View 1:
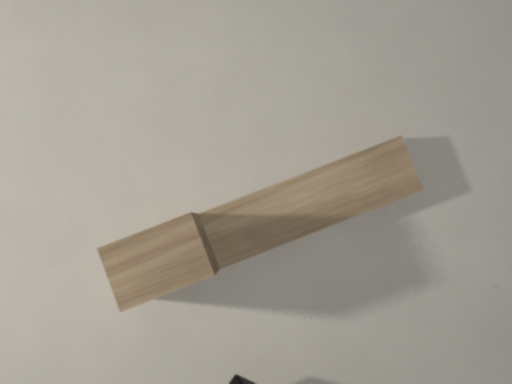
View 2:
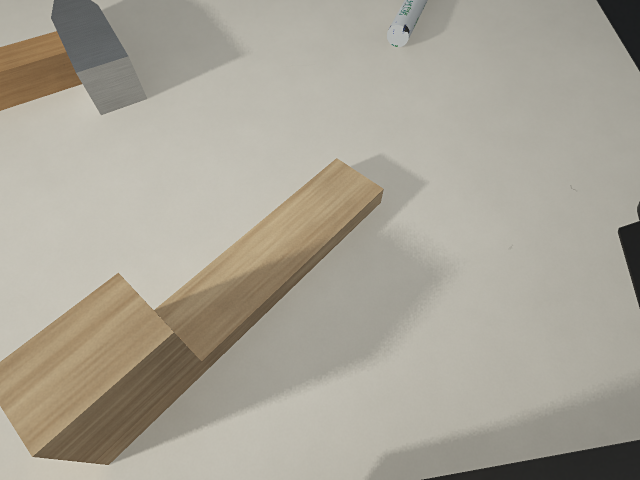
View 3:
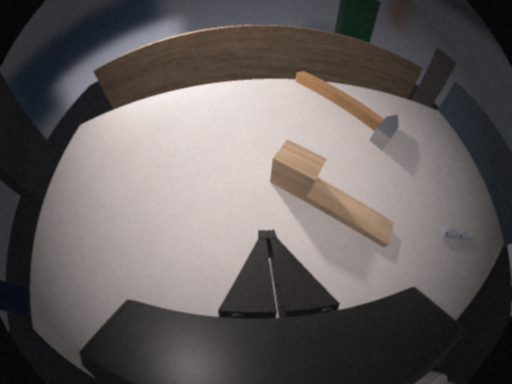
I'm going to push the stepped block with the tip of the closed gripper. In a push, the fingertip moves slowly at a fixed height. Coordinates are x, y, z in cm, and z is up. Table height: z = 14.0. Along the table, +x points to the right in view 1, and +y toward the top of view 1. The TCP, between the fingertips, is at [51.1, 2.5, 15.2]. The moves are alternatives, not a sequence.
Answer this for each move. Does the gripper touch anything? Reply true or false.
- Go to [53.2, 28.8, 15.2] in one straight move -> true
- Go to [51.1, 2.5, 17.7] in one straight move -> false
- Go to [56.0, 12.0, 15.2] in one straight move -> true
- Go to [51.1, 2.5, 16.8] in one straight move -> false
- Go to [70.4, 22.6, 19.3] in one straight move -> false
